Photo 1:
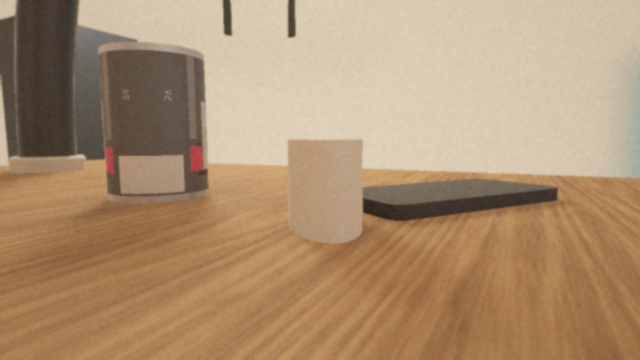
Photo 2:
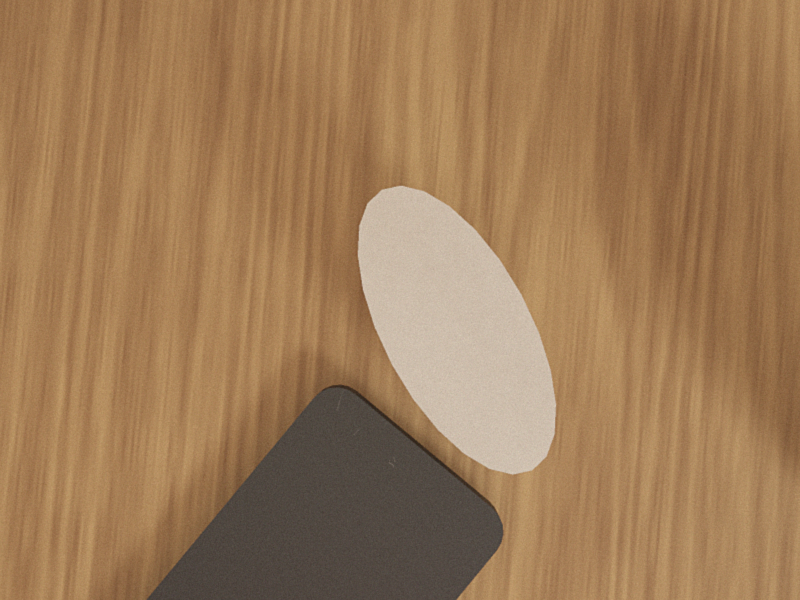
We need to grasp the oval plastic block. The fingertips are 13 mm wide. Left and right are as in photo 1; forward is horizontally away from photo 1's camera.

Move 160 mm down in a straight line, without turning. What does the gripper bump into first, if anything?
The table
